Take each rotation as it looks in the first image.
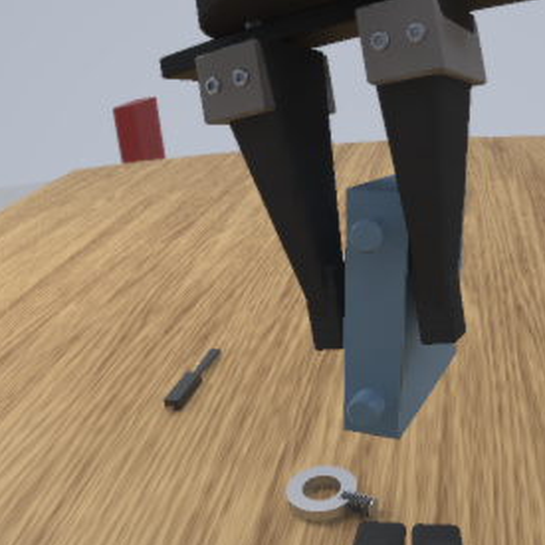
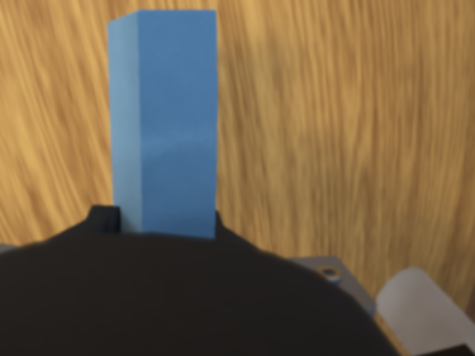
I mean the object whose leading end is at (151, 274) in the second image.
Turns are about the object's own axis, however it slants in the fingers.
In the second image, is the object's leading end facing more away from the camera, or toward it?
away

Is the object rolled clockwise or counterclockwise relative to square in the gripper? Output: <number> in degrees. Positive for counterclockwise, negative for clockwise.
-12
